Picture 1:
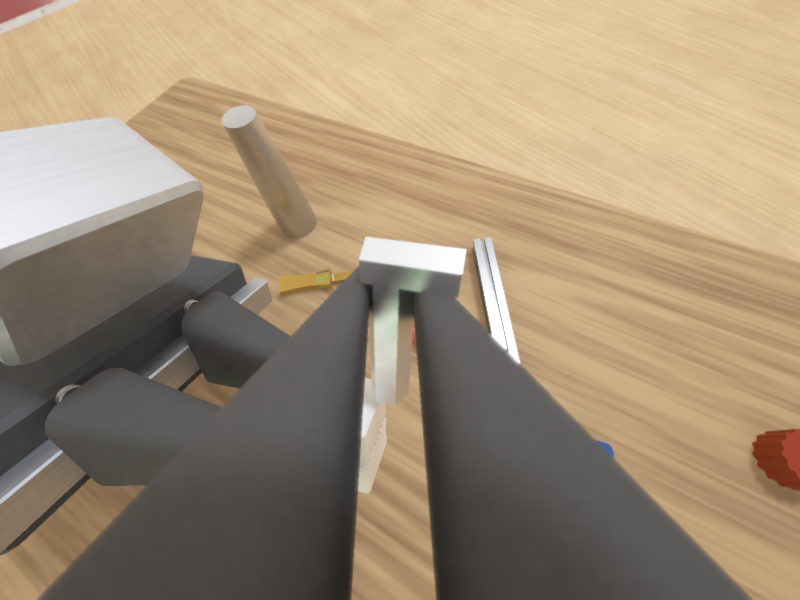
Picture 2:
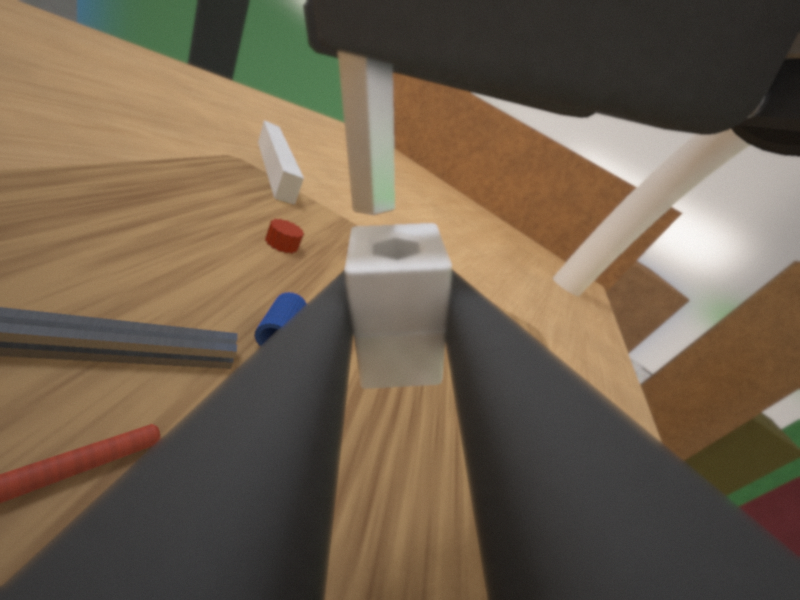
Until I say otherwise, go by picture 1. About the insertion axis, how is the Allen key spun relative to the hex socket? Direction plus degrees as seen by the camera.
CCW 2.3°

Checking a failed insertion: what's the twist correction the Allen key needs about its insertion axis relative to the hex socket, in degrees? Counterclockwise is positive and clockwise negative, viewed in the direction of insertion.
-2.3°

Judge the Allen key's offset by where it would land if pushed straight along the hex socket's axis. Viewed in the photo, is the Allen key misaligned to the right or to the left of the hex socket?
Right

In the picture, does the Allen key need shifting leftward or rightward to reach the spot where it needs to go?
It needs shifting leftward.
